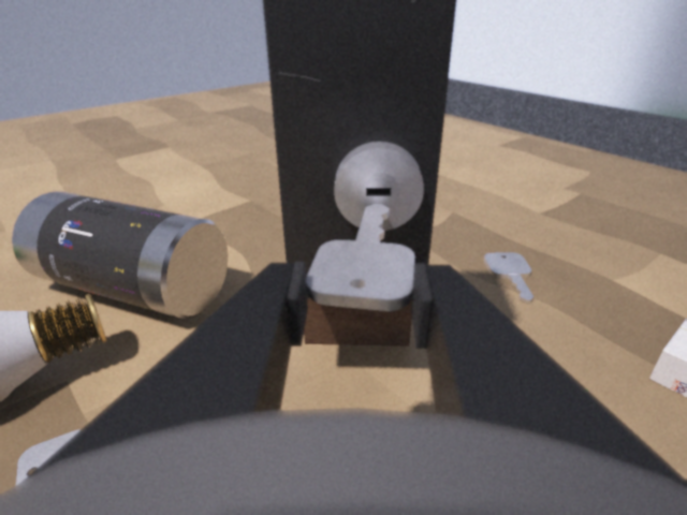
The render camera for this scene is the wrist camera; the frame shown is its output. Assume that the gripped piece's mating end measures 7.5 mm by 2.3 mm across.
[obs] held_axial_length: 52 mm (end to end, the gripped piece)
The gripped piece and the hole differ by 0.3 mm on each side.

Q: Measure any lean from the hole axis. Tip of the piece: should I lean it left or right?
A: Left.
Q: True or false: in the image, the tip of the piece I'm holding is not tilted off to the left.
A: True
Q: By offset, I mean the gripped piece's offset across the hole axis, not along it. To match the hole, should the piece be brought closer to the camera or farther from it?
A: Closer
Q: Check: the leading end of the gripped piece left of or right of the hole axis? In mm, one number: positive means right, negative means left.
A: -0.4
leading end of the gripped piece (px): x=378, y=207
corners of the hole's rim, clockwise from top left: x=366, y=187, x=391, y=187, x=391, y=196, x=366, y=196
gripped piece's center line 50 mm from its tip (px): x=356, y=296
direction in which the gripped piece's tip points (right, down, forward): [0.17, -0.51, 0.84]
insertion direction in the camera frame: [0.04, -0.52, 0.85]
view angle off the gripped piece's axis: 25°
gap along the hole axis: 1.3 mm
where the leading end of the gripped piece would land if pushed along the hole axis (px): x=378, y=205
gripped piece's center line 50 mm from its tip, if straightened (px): x=384, y=298
